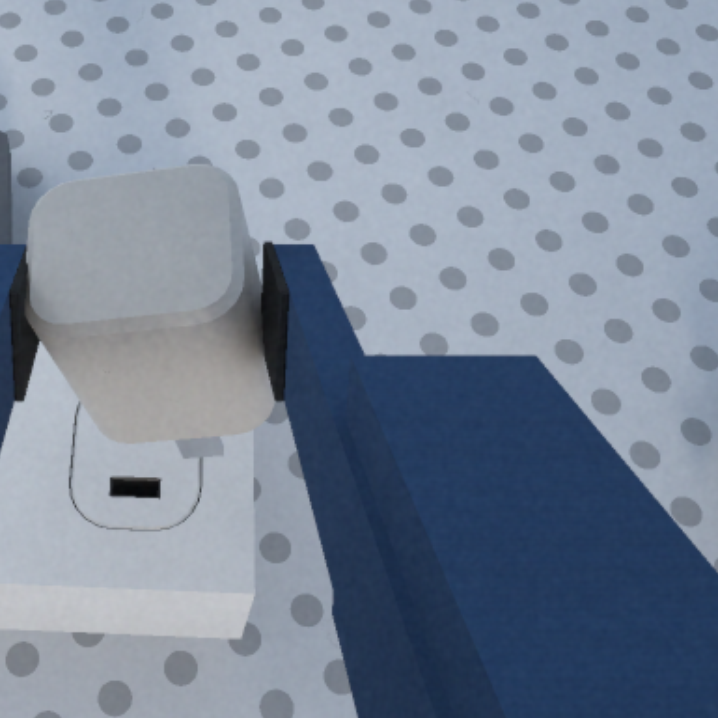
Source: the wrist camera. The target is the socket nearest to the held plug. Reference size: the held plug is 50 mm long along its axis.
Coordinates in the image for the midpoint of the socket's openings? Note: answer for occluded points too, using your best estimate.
(137, 450)
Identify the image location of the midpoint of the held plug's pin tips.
(203, 415)
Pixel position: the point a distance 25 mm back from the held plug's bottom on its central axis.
(171, 342)
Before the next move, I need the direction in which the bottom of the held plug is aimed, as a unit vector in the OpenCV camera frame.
[0.21, 0.51, 0.83]
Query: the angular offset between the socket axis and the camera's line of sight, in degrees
23
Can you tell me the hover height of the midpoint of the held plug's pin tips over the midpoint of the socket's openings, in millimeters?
12
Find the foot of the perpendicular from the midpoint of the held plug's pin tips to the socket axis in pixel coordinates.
(136, 420)
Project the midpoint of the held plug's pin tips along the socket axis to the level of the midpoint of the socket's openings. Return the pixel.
(199, 446)
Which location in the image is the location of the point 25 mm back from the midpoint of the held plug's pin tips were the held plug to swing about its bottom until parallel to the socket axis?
(210, 339)
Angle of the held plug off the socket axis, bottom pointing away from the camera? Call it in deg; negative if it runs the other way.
1
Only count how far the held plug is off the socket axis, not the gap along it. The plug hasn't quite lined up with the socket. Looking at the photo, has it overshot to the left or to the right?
It has overshot to the right.
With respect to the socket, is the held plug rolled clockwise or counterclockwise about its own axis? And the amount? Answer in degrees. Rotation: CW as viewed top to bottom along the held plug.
2° counterclockwise
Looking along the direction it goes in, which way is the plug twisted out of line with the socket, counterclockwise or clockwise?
It's twisted 2° counterclockwise out of line.
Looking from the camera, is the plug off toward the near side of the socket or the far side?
Far side
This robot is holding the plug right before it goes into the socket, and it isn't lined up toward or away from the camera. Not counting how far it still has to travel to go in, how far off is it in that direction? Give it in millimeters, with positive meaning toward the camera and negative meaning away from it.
-1 mm
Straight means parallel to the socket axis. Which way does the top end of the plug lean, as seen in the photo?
Left
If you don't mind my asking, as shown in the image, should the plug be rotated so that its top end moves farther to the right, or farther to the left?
Its top end should move 12° farther to the right.
